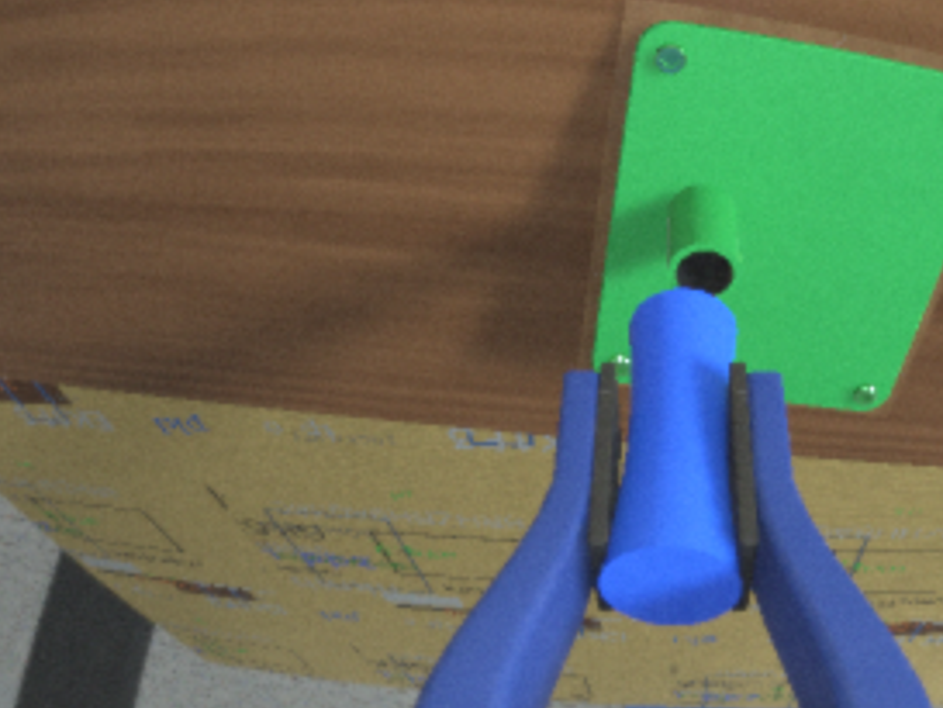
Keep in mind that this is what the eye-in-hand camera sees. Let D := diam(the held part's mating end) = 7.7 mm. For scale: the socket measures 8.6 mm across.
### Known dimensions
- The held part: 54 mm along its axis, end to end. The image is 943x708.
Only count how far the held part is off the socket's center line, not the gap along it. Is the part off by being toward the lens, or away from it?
Away from the lens, 2.1 mm.
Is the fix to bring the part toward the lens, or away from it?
Toward the lens, 2.1 mm.
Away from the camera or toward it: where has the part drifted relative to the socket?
Away from it
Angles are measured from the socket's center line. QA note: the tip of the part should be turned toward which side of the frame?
Left
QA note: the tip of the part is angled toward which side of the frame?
Right
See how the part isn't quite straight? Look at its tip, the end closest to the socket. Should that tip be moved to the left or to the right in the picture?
Left
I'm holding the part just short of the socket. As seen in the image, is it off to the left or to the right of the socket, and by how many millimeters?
To the left, 3.1 mm
